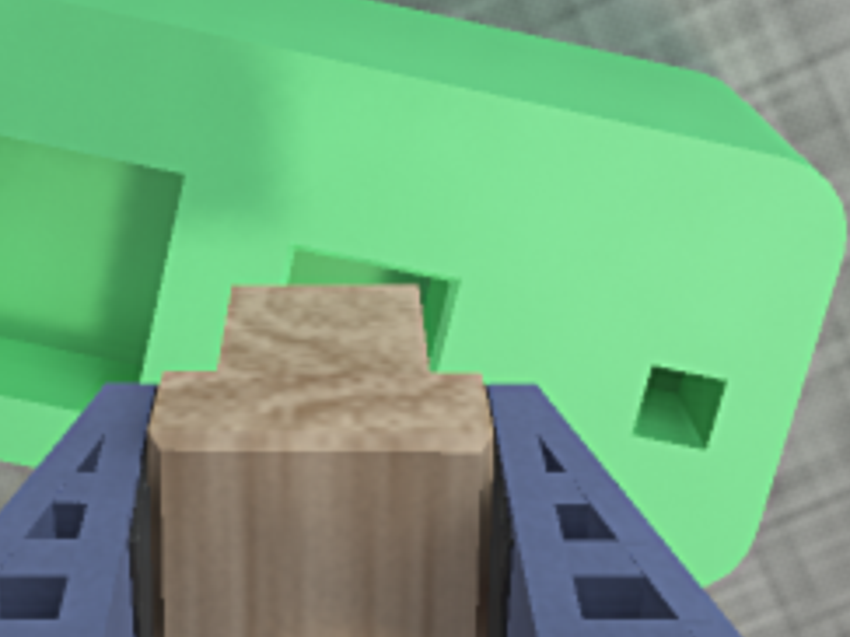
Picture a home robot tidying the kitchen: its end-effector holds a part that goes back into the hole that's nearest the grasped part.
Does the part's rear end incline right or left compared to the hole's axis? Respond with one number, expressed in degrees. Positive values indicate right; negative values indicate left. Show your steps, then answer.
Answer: Tip at (324, 371)
30 mm back along its center line: (320, 570)
If it were straight, that would be at (324, 567)
The difference has a component of 4.0 px left
At about 13.22 px/mm, that's 4.0 / 13.22 = 0.3 mm
Its rear end leans asin(0.3 / 30) = 1° that way, so its tip points right
=> -1

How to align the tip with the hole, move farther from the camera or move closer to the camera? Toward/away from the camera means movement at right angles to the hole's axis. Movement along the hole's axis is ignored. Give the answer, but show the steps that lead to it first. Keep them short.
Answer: Tip at (324, 371), hole at (355, 341)
Gap along the axis ≈ 29.4 mm
Pushed straight in, it lands at (324, 249)
Its miss has a component of 92.8 px closer to the camera
Scale that way ≈ 7.81 px/mm
Offset = 92.8 / 7.81 = 11.9 mm
=> Farther

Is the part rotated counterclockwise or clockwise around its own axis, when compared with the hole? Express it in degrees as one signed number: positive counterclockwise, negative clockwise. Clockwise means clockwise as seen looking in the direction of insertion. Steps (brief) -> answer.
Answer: Across its tip, its midline runs from (232, 370) to (416, 371)
Matched to the hole, that would run from (234, 352) to (414, 389)
So it's rolled about 12° counterclockwise
=> 12
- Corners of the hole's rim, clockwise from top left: (295, 252), (451, 284), (414, 428), (261, 396)
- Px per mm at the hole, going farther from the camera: 7.7
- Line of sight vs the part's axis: 29°
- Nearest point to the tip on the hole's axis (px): (362, 481)
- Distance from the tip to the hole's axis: 12.4 mm
